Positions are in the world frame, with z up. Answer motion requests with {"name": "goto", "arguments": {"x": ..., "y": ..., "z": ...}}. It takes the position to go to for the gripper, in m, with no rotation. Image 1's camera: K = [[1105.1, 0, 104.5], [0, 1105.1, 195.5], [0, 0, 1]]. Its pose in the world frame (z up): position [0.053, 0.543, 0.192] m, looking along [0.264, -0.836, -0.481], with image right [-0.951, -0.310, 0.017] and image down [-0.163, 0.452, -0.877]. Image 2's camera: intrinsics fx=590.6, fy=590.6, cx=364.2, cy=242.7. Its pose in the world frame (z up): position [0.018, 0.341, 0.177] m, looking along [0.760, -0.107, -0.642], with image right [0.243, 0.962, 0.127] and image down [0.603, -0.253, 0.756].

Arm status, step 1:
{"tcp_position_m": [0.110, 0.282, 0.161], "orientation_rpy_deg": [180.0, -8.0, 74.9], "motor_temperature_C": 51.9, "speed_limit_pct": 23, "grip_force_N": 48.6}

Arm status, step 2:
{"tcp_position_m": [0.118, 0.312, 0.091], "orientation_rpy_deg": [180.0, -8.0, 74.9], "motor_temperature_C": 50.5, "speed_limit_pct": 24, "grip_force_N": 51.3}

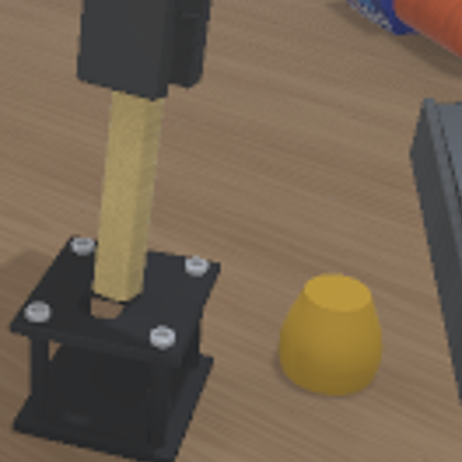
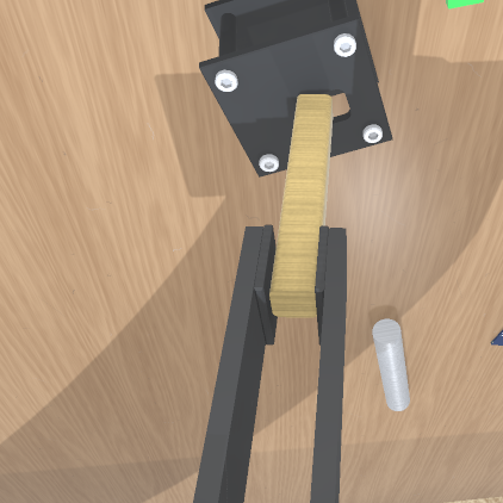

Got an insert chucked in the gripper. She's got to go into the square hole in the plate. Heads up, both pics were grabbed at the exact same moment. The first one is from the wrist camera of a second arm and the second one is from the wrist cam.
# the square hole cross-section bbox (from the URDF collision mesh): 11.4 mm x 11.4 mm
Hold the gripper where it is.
{"name": "goto", "arguments": {"x": 0.118, "y": 0.312, "z": 0.091}}
